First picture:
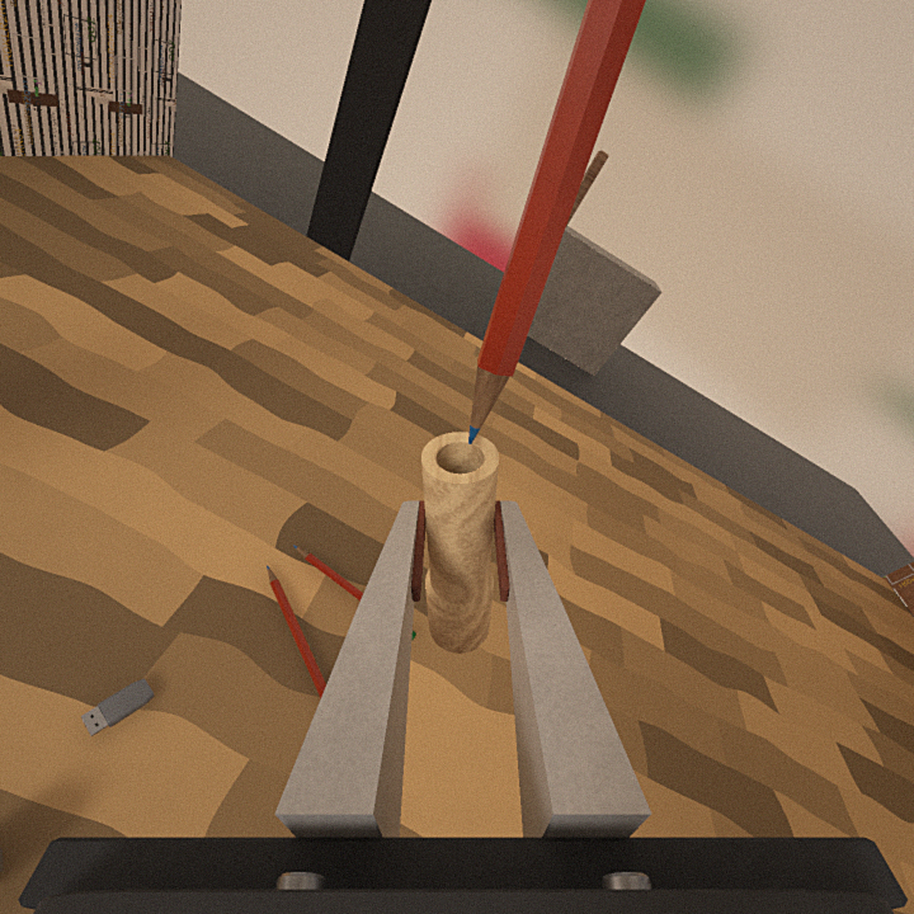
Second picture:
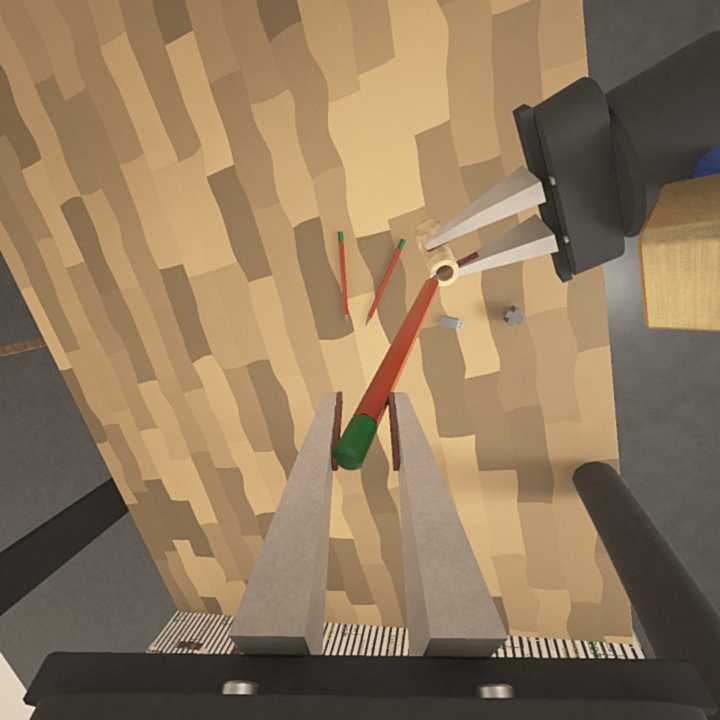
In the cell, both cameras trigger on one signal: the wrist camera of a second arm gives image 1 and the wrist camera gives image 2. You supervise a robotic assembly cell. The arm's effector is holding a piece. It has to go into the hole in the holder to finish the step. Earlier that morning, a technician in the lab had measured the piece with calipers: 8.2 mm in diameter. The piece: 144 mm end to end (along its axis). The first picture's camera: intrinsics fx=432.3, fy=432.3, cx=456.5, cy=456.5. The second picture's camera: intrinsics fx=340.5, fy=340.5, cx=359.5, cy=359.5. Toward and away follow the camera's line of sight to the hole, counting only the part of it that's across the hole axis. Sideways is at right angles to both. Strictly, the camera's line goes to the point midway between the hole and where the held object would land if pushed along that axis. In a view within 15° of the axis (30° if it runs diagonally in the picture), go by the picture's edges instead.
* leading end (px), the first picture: [469, 443]
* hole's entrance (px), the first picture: [460, 456]
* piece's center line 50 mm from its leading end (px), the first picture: [556, 180]
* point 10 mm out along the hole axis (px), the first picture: [460, 417]
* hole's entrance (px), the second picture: [444, 273]
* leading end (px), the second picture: [437, 274]
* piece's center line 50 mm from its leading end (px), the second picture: [420, 309]
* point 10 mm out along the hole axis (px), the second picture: [447, 281]
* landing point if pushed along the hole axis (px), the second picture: [437, 273]
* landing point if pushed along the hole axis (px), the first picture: [469, 444]

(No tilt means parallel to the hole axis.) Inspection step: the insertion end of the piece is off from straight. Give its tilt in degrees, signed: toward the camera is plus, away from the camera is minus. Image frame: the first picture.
13°

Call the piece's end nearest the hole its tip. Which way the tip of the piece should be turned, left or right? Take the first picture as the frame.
It should be turned to the right.

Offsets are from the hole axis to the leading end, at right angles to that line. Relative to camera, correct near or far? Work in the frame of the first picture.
Near
